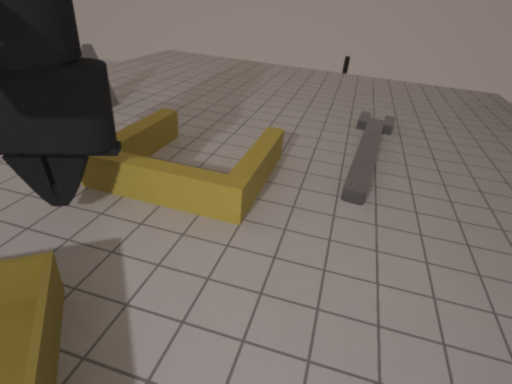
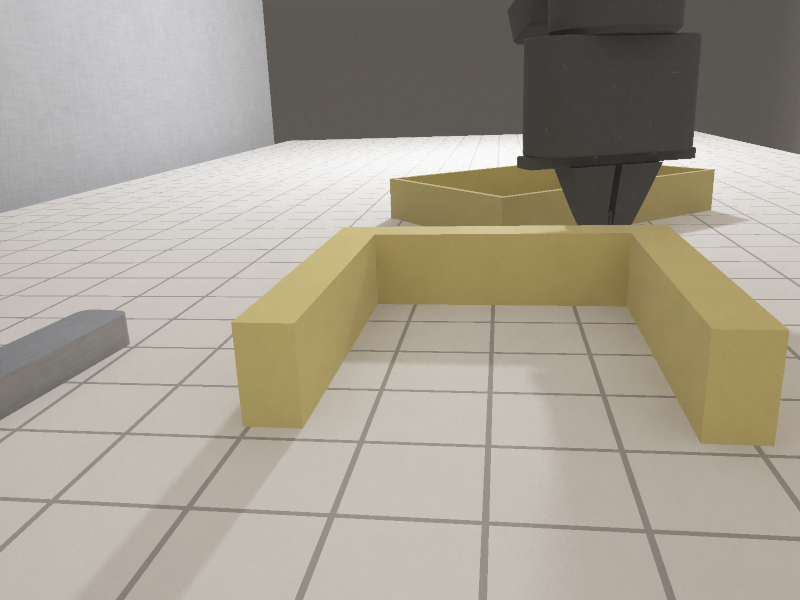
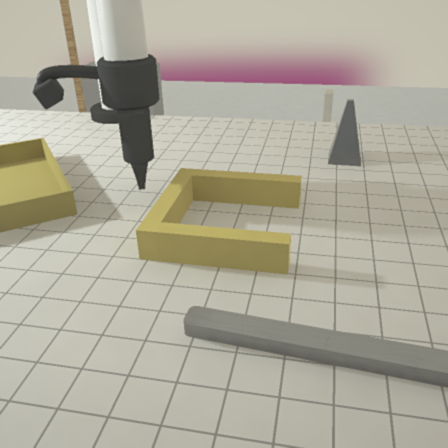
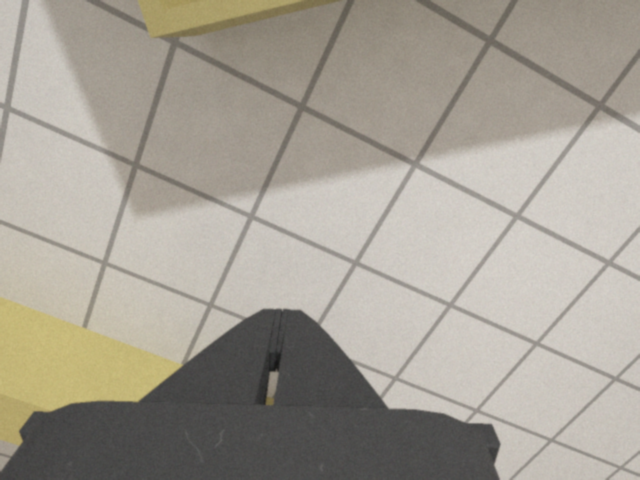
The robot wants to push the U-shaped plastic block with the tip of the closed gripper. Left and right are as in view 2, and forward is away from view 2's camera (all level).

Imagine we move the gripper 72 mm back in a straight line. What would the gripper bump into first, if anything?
The U-shaped plastic block
